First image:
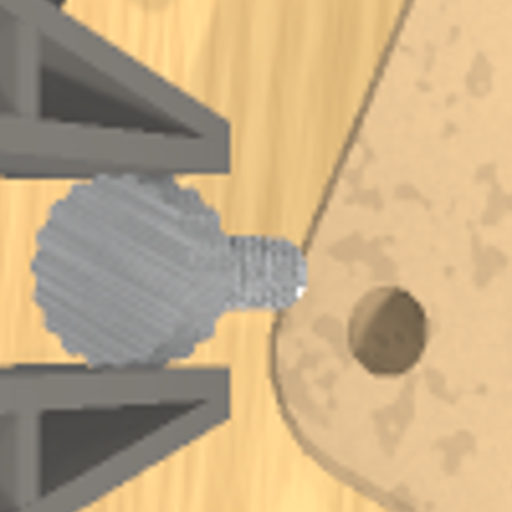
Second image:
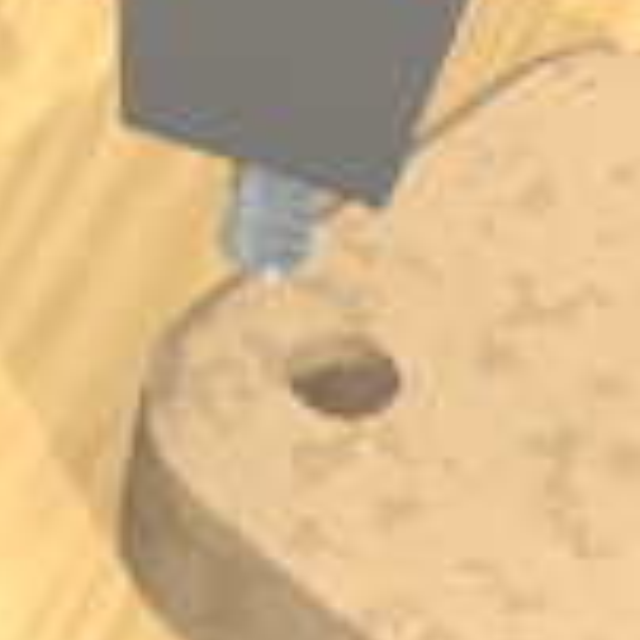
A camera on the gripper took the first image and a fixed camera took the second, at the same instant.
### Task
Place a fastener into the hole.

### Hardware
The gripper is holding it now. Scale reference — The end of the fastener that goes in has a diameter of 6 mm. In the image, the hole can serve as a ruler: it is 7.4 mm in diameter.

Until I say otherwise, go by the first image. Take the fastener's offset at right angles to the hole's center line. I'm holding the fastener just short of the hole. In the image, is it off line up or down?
up
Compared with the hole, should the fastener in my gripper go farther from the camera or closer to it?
It should go closer to the camera.
